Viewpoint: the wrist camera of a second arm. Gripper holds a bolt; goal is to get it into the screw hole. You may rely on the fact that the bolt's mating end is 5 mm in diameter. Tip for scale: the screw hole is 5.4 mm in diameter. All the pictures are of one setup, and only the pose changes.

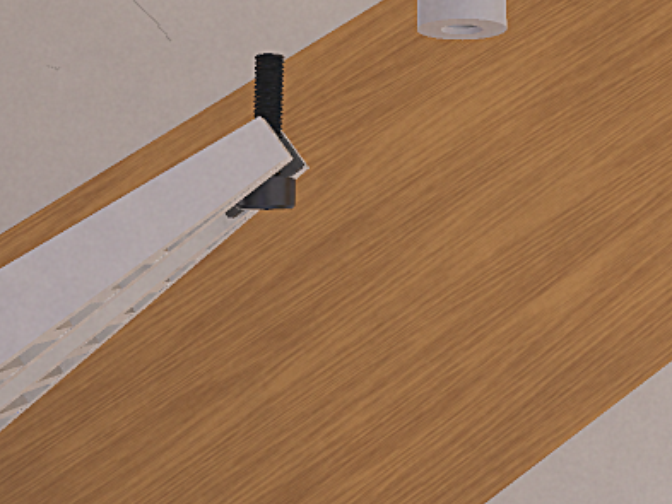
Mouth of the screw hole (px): (461, 29)
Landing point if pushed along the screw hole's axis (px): (270, 30)
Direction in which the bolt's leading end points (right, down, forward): [-0.01, -0.98, 0.18]

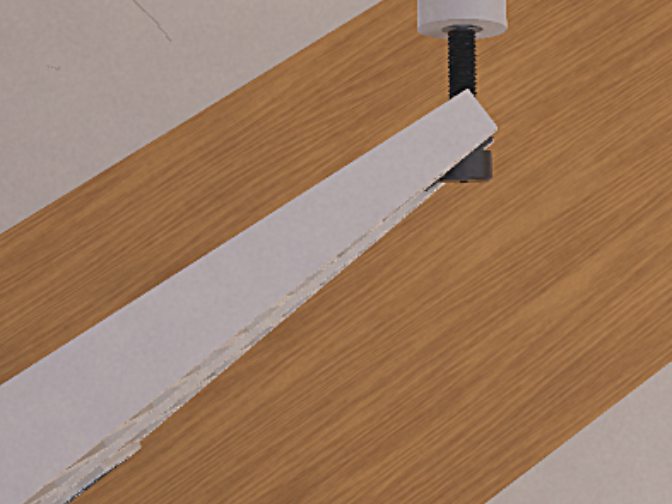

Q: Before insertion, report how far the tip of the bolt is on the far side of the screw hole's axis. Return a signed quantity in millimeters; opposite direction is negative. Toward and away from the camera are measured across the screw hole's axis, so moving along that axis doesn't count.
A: 0.0
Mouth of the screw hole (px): (461, 29)
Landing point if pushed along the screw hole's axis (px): (461, 29)
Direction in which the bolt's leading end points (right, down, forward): [-0.01, -0.98, 0.18]

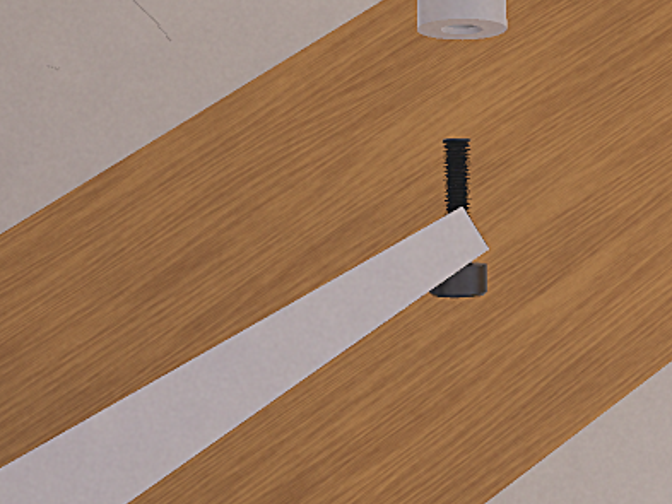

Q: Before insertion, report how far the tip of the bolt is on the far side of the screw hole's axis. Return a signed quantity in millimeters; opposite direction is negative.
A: +0.7
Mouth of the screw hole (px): (461, 29)
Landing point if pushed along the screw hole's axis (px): (455, 30)
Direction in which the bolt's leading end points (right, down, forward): [-0.01, -0.99, 0.13]
